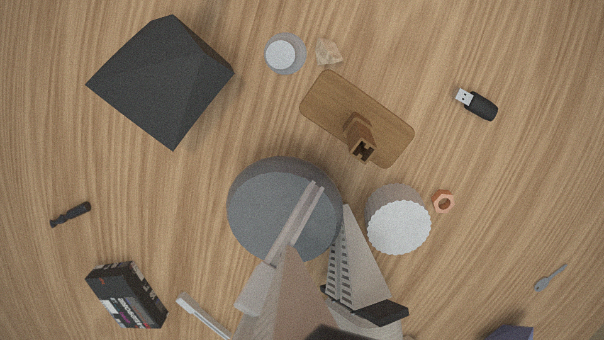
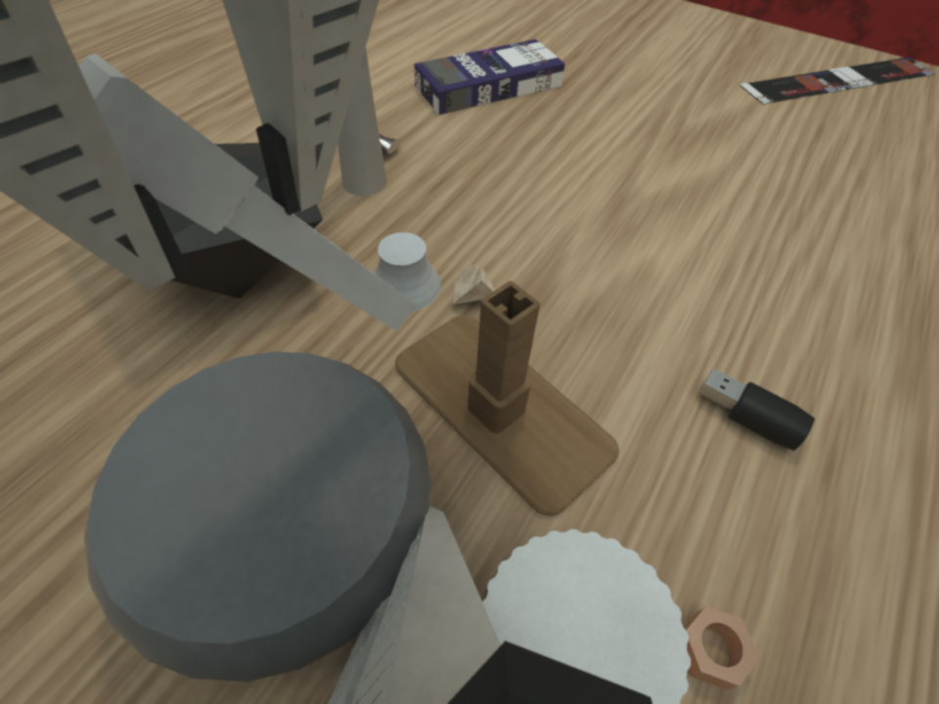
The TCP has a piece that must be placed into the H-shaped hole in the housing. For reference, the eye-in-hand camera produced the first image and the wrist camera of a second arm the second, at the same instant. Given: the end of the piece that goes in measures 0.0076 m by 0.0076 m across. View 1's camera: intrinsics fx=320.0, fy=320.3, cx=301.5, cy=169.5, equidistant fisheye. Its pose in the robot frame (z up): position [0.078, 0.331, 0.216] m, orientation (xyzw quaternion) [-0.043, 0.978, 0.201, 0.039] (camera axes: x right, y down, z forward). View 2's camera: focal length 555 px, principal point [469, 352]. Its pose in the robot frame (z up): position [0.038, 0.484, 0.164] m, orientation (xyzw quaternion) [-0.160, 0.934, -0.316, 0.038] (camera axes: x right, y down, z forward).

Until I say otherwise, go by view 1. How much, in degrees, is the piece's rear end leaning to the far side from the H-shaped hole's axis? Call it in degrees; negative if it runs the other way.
23
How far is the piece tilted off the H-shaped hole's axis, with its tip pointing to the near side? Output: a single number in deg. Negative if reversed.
23
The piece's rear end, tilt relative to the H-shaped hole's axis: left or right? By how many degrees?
Left, 22°
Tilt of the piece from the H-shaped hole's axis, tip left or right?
Right
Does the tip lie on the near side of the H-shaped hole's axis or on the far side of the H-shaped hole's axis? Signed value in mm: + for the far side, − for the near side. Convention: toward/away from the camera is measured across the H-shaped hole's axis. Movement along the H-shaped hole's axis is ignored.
15.9
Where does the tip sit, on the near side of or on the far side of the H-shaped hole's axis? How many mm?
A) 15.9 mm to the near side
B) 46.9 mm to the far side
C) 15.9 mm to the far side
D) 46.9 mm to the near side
C
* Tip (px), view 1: [315, 187]
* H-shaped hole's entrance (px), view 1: [363, 151]
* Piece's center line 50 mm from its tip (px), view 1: [271, 266]
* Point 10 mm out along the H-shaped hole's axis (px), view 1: [365, 158]
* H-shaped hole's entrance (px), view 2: [510, 302]
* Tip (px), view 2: [396, 310]
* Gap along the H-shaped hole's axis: 8.5 mm
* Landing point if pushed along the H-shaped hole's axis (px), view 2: [398, 332]
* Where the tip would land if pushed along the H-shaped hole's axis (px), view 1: [316, 180]
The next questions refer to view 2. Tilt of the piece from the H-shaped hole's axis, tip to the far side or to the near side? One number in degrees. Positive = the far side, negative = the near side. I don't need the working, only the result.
19
